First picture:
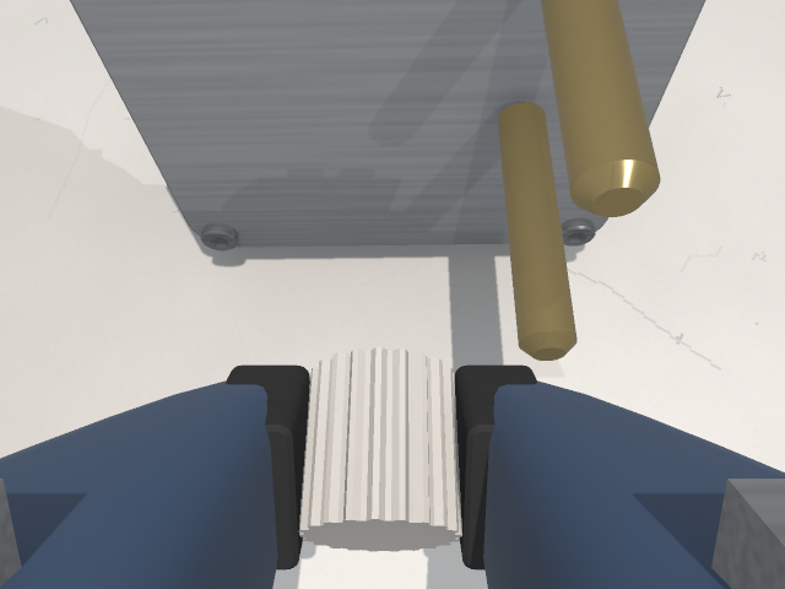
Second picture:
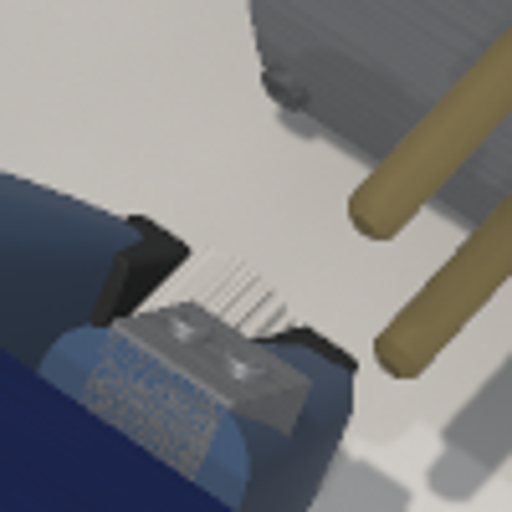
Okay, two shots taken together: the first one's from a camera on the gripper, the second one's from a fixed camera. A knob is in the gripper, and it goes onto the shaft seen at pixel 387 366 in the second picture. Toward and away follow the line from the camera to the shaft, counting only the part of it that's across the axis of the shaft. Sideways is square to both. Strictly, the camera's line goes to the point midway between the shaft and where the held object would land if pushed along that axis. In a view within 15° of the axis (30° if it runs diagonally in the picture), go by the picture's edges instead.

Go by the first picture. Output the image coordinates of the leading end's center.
(382, 379)

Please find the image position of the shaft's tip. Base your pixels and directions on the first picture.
(549, 354)

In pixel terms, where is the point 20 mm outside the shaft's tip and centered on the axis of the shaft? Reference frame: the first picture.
(570, 534)

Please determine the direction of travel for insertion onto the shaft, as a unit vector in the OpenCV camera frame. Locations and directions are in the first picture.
[0.00, -0.88, 0.47]

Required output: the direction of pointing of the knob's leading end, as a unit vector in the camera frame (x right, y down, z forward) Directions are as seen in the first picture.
[0.01, -0.86, 0.51]

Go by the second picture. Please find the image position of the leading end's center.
(246, 300)

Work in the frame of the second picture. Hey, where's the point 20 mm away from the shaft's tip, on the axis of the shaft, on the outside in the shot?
(278, 484)

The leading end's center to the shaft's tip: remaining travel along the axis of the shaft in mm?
2.8 mm

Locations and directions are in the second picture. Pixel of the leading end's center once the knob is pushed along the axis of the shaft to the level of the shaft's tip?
(261, 283)

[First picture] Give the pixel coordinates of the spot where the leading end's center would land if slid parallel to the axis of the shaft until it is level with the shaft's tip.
(383, 356)

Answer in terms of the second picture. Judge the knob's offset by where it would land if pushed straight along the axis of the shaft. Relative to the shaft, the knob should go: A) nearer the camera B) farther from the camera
A

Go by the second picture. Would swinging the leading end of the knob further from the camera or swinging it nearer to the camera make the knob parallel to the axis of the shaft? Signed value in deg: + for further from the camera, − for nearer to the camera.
-2

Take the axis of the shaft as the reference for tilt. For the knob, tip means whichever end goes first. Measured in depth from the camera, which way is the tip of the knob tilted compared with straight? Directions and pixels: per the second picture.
Away from the camera

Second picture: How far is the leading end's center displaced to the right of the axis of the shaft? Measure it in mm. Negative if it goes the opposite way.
-17.4

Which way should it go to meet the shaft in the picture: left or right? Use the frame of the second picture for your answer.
Right
